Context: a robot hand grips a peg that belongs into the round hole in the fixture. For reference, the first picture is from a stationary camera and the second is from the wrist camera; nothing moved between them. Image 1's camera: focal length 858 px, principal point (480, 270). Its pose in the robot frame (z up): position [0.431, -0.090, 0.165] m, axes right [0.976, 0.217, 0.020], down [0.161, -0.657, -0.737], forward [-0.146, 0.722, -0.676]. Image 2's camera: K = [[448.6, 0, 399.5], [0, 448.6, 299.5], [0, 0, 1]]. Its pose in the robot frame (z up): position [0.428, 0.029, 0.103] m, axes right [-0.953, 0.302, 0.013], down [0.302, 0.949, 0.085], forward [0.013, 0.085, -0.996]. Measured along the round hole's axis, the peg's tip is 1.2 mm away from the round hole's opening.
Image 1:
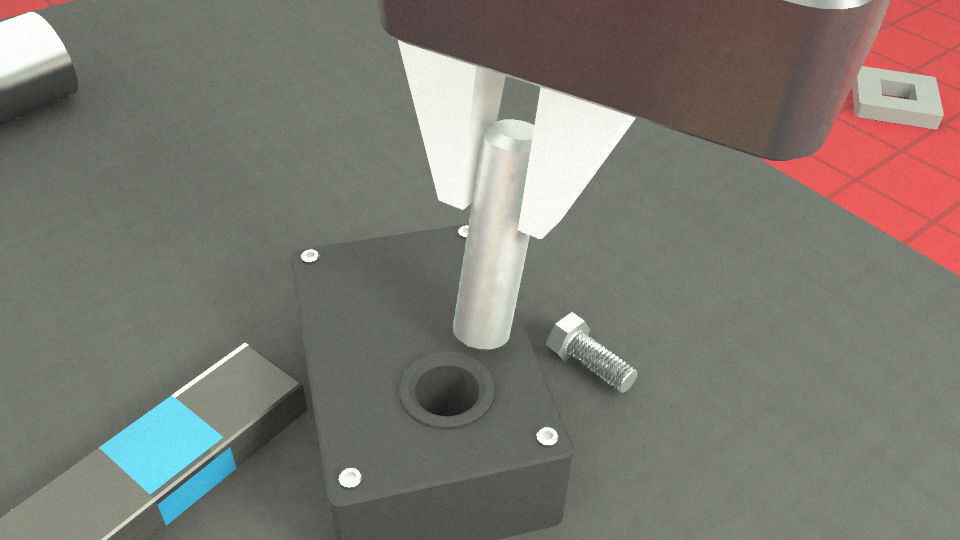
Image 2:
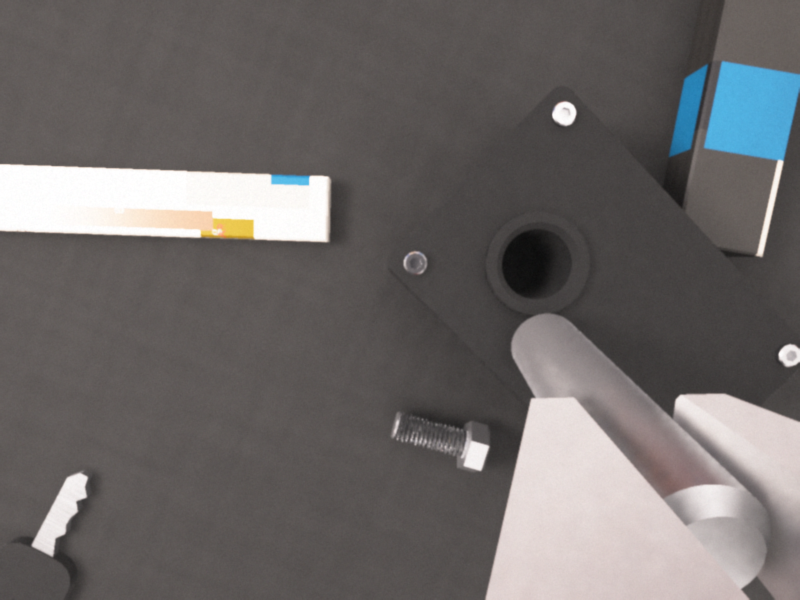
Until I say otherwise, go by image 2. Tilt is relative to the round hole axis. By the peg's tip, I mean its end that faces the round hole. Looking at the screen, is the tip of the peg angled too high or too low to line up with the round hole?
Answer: Too high

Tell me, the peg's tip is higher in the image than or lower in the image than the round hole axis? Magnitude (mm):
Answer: 16.2 mm lower

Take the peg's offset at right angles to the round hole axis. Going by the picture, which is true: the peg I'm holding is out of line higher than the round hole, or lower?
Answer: lower

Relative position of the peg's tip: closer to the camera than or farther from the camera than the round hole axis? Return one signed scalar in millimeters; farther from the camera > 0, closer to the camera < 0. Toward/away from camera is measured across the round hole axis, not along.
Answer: 5.4

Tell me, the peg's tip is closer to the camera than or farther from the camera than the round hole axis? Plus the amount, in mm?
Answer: 5.4 mm farther
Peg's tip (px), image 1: (480, 337)
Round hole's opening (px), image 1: (447, 386)
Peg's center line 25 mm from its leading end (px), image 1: (494, 254)
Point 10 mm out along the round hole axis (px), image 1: (447, 358)
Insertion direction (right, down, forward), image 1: [-0.02, 0.74, 0.68]
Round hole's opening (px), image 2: (538, 264)
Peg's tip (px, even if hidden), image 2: (542, 341)
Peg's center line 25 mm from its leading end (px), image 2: (585, 397)
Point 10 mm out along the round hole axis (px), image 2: (555, 264)
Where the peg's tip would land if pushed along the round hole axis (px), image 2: (540, 340)
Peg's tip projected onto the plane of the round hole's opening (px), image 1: (480, 340)

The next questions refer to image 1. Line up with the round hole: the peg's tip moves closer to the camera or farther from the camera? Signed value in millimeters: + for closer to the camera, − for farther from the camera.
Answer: 15.1

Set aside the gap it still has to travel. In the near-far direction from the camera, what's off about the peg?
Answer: It's too far from the camera.
